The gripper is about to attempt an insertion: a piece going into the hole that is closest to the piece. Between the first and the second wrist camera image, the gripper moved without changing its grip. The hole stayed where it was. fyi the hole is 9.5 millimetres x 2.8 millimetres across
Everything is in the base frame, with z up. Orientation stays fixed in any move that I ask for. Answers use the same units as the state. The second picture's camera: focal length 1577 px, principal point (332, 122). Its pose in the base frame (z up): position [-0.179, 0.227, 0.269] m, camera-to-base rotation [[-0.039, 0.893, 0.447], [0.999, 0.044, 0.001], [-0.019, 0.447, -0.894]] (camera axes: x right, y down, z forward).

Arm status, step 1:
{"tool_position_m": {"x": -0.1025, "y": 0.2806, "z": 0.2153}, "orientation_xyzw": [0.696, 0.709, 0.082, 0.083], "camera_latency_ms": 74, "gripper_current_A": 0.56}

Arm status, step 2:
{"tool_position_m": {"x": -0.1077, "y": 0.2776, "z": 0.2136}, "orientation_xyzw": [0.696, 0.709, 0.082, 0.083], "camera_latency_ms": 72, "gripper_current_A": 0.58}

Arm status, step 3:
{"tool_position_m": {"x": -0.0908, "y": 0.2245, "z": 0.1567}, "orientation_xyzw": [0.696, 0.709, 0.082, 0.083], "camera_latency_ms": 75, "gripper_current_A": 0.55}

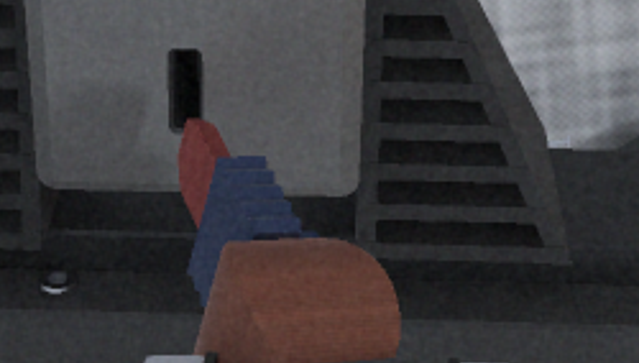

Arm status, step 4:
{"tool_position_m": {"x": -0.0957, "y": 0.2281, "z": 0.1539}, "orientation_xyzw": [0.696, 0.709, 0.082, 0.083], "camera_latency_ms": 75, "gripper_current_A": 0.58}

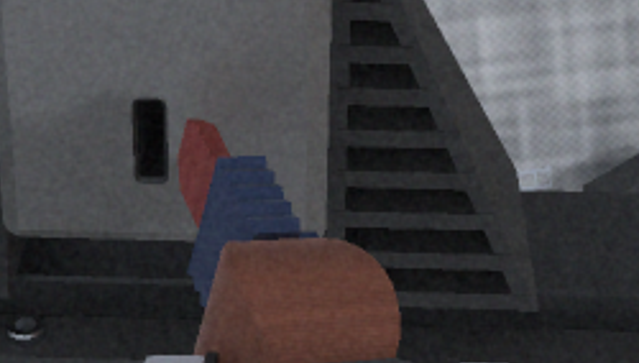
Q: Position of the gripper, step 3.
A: {"x": -0.0908, "y": 0.2245, "z": 0.1567}
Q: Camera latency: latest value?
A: 75 ms
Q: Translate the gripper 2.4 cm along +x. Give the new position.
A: {"x": -0.0717, "y": 0.2281, "z": 0.1539}
